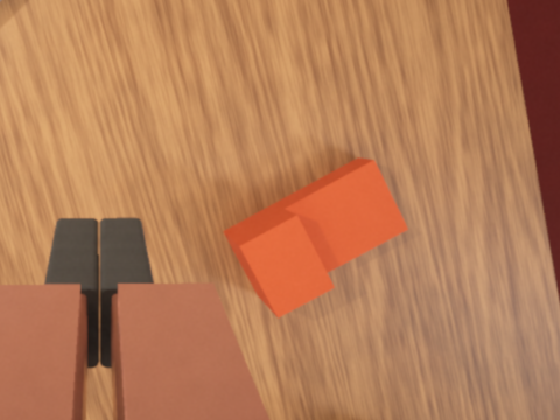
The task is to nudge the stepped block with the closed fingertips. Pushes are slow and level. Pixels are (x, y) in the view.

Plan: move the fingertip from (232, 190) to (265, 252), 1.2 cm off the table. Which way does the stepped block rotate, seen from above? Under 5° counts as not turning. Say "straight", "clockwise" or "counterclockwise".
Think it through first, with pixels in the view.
In the view, it goes mostly down.
The center of mass is at (304, 239).
The push's line passes left of the center of mass.
Pushing down, left of the center of mass, turns it counterclockwise.
Answer: counterclockwise
